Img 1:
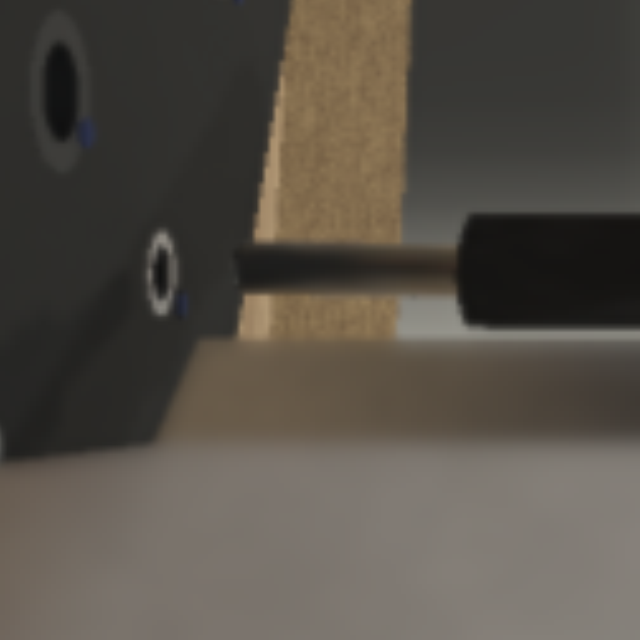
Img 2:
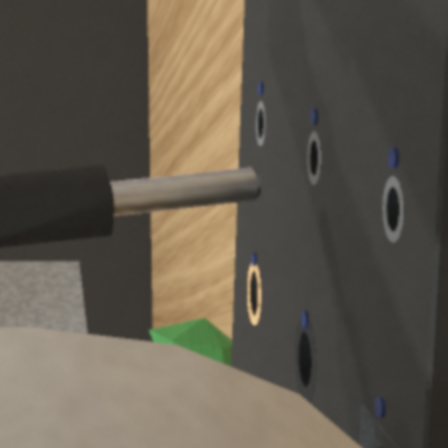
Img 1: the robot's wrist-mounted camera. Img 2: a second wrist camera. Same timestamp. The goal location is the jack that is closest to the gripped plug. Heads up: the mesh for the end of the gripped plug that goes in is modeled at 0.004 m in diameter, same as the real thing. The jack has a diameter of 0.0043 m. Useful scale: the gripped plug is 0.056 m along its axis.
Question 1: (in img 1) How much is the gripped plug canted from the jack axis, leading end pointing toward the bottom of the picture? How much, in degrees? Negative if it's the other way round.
-1
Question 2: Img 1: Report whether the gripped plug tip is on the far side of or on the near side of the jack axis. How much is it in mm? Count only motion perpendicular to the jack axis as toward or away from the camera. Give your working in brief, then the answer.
Img 1: leading end at (239, 268), jack at (161, 273)
Img 2: leading end at (257, 183), jack at (314, 158)
Let g be the gap along the axis, d the offset away from img 1's camera, and s the offset downward in img 1
s ≈ -0.3 mm
In img 1 it looks 5.5 mm out along the axis: 0.95 g + 0.3 d = 5.5
In img 2 it looks 3.1 mm across the axis (down is positive): -0.94 d - 0.35 s = 3.1
Solving: g = 6.8 mm, d = -3.2 mm
Answer: 3.2 mm to the near side
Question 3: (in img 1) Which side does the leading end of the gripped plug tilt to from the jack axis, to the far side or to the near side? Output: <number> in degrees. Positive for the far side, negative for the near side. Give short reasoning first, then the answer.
If it were straight, the gripped plug would be seen about 74° from end-on
It's seen about 67° from end-on
Its rear end leans 74 - 67 = 7° to the near side, so its leading end points to the far side
Answer: 7
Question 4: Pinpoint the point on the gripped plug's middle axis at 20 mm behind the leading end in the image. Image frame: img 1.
(499, 271)
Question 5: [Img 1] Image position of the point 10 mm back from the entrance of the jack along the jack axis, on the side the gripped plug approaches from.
(293, 271)
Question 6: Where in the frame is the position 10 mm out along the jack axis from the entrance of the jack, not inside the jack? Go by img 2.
(229, 157)
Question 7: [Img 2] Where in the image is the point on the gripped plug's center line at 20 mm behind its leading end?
(89, 201)
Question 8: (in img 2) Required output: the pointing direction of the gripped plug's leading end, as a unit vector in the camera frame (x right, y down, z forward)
[0.99, -0.10, 0.05]
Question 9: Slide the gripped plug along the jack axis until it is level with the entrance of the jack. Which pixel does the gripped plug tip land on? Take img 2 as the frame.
(315, 184)
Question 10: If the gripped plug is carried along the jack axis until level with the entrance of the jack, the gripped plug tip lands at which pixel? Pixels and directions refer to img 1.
(147, 269)
